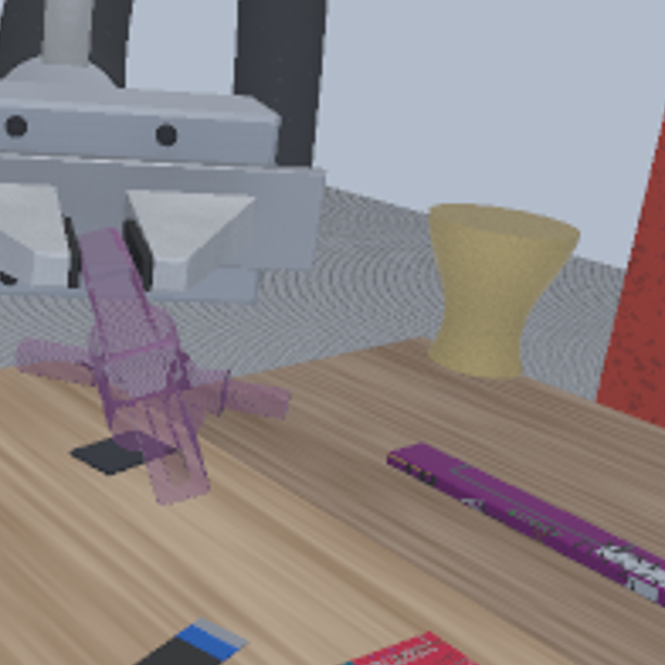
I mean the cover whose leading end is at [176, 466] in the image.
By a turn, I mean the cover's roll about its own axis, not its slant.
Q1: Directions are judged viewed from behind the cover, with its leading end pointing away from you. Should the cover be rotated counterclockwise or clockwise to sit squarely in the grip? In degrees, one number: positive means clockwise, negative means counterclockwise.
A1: -19.0
